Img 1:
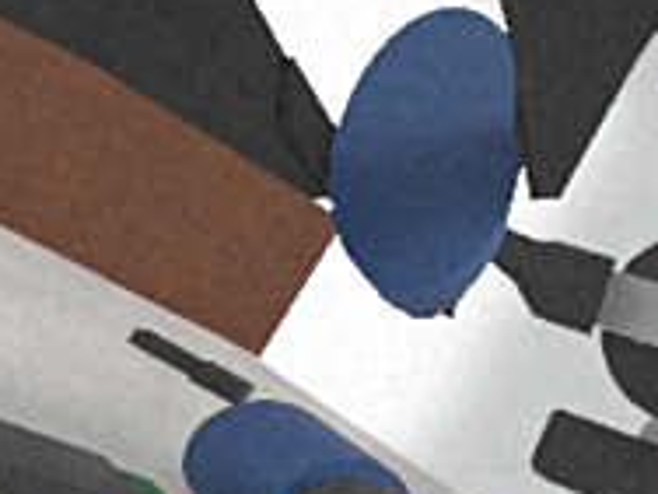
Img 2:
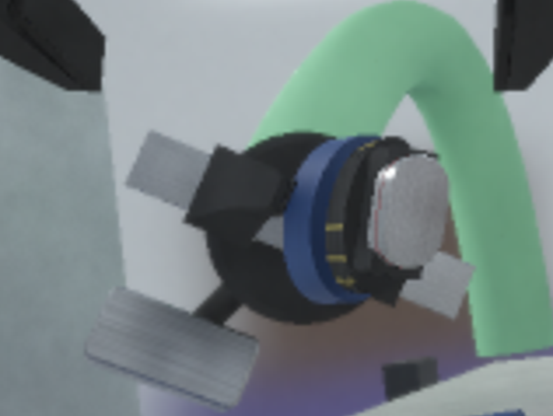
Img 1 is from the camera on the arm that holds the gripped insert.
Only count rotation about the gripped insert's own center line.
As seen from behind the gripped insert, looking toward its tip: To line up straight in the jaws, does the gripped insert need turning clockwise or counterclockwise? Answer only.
Counterclockwise

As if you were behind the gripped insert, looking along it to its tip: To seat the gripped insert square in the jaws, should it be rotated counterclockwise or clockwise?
Counterclockwise

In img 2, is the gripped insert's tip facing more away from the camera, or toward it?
Toward
